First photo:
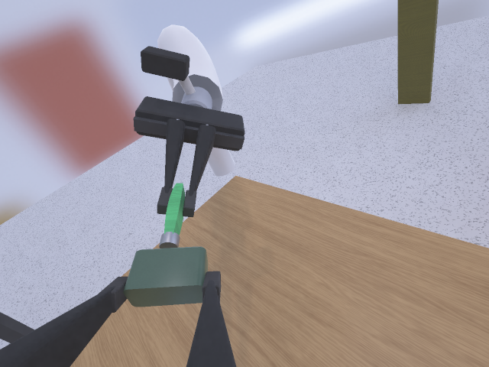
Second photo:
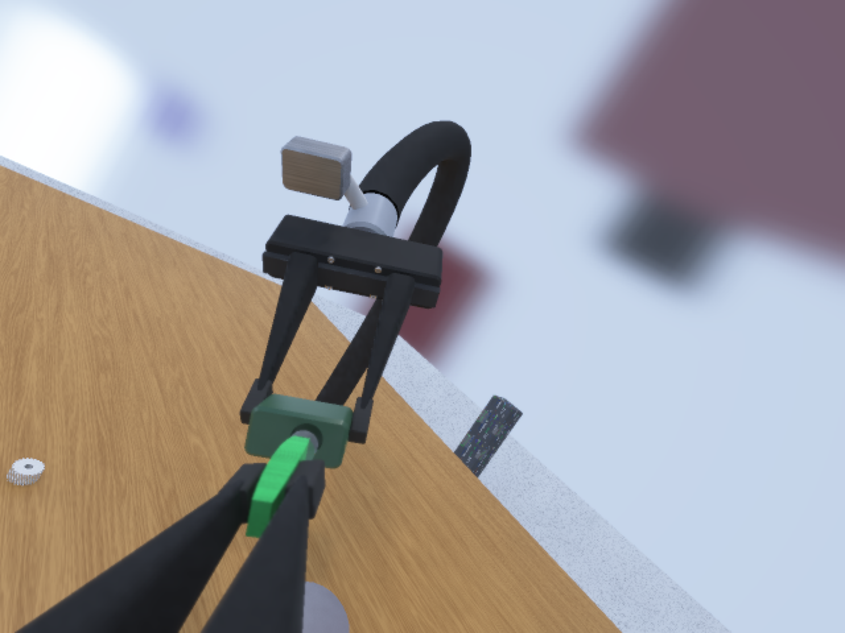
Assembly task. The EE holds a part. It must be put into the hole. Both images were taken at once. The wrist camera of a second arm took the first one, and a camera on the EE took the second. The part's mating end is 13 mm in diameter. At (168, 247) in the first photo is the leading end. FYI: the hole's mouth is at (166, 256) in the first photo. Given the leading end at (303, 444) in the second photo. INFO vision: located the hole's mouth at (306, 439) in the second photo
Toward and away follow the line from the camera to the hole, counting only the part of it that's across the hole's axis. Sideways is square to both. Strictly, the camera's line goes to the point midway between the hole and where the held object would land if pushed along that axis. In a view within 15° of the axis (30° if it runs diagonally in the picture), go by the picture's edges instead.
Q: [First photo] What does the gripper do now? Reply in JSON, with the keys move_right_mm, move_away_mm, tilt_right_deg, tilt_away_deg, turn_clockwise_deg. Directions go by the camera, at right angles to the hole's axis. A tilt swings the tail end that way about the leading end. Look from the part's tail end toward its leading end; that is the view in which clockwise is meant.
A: {"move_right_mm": 0.0, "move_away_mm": 0.0, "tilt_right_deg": 0, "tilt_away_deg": 0, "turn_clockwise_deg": 0}

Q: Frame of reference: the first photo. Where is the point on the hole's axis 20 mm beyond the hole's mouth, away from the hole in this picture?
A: (171, 232)

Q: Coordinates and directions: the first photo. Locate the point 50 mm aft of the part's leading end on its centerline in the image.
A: (178, 197)

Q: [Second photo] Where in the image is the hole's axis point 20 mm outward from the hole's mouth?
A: (296, 455)

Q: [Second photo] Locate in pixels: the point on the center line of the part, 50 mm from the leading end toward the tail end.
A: (270, 498)

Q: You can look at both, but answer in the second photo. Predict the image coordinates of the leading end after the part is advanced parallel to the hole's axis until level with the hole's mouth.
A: (306, 439)

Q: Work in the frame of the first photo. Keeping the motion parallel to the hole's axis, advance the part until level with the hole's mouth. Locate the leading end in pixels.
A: (166, 256)
